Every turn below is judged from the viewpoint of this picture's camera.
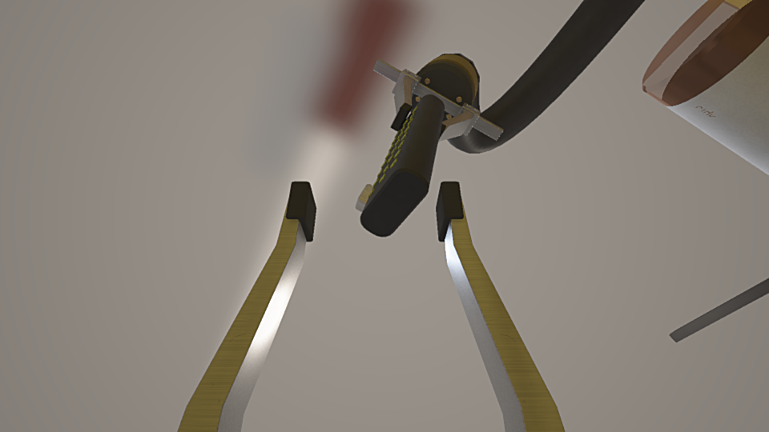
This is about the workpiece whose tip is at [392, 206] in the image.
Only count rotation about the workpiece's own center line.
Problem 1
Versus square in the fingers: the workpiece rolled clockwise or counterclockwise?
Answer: Clockwise
